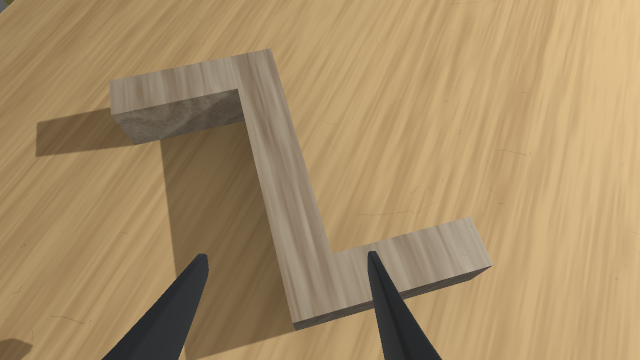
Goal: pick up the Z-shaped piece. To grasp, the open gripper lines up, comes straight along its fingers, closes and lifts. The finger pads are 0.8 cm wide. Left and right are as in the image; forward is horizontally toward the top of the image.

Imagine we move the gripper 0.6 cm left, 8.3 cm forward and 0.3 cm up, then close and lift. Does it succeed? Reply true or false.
false

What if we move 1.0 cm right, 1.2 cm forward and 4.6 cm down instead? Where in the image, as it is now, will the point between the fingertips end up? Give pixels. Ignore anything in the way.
(315, 262)

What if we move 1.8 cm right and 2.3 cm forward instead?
(336, 202)
